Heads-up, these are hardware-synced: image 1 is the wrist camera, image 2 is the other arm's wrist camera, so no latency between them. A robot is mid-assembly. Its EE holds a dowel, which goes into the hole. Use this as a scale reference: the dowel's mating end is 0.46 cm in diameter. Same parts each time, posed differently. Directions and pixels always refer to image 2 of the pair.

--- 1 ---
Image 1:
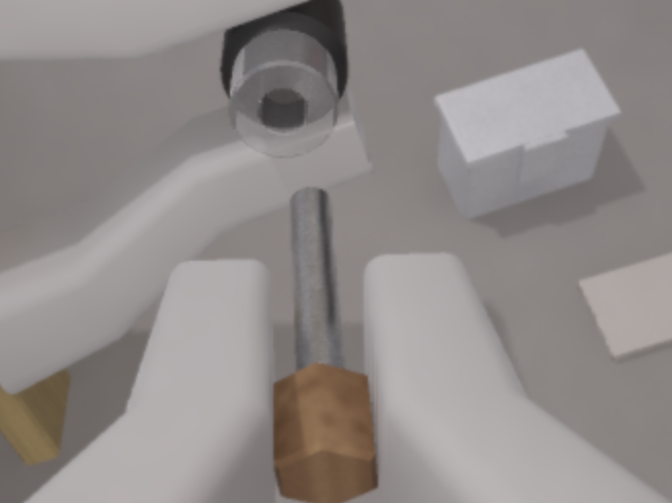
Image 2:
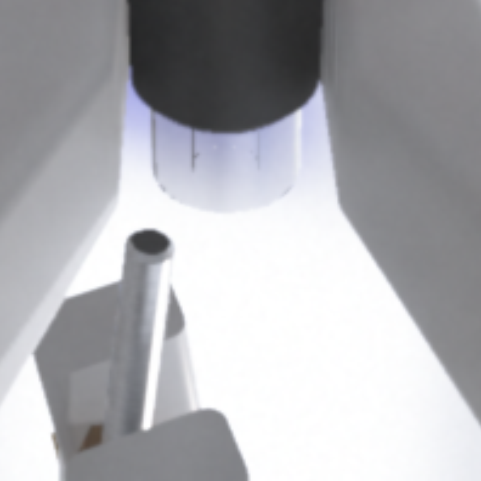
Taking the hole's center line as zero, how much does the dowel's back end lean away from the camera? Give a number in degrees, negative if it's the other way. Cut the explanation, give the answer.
-1
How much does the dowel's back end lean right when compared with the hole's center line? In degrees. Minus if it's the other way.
-7
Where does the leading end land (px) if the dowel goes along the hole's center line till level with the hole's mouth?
(147, 162)

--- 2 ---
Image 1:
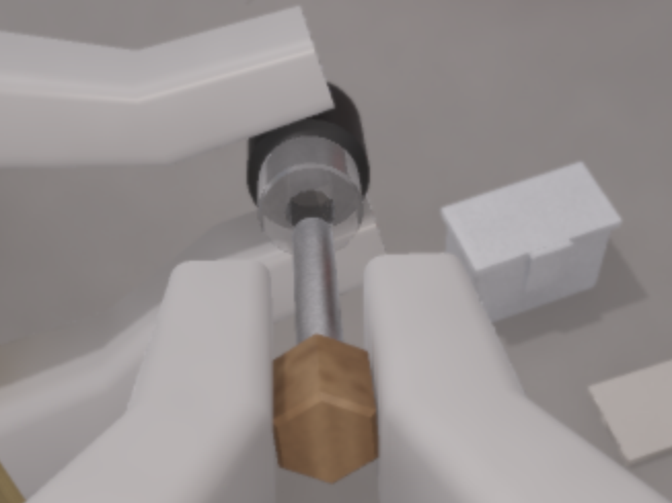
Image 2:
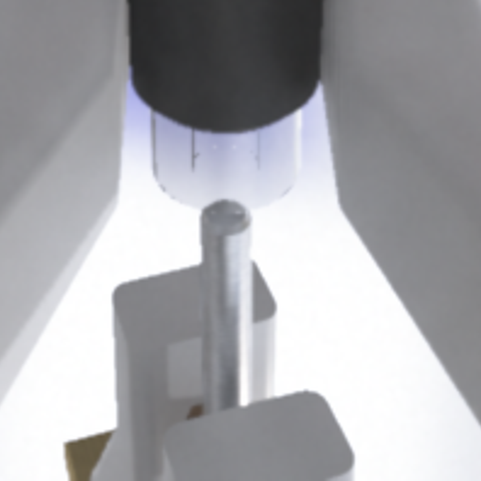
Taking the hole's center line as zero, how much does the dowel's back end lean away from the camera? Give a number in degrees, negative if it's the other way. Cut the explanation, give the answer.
0
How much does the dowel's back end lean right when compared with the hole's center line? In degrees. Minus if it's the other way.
0
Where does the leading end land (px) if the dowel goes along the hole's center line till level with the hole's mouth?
(225, 167)
